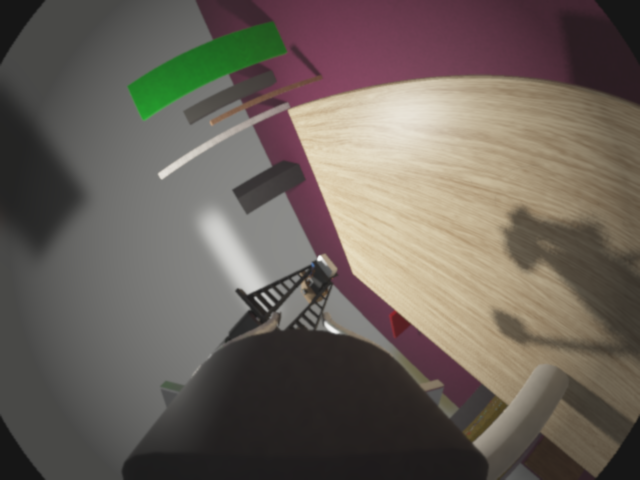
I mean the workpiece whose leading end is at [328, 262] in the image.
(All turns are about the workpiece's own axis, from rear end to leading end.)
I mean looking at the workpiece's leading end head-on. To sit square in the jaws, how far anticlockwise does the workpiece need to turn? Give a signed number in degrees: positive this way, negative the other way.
13

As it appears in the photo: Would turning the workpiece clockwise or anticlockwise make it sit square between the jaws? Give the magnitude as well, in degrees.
13 degrees anticlockwise

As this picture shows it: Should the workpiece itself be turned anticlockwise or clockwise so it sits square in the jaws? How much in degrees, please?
13 degrees anticlockwise

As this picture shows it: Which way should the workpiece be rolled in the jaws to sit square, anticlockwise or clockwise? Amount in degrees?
13 degrees anticlockwise
